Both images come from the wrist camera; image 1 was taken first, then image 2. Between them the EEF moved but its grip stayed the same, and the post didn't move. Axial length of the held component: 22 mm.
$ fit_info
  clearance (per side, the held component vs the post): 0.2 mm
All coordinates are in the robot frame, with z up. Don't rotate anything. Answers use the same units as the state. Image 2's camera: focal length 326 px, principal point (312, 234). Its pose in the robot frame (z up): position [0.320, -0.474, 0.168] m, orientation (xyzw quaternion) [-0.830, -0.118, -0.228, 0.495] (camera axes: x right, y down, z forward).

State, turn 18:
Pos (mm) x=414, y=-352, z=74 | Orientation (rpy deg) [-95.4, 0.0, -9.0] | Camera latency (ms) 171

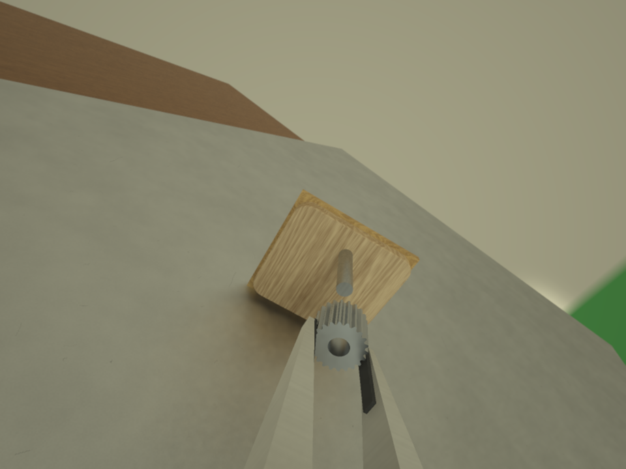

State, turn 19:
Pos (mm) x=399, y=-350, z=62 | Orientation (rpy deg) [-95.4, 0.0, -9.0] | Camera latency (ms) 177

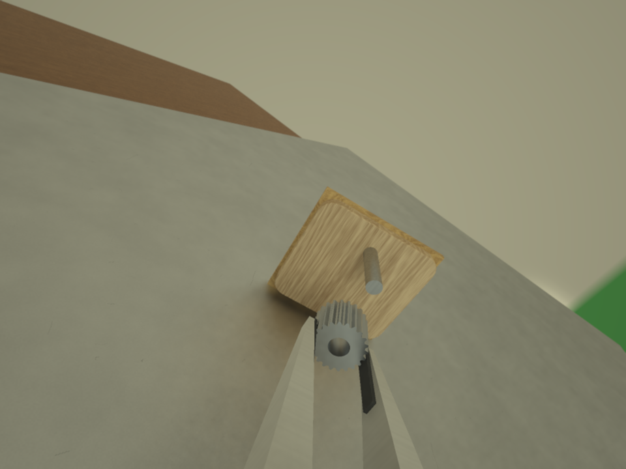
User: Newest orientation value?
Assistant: [-95.4, 0.0, -9.0]
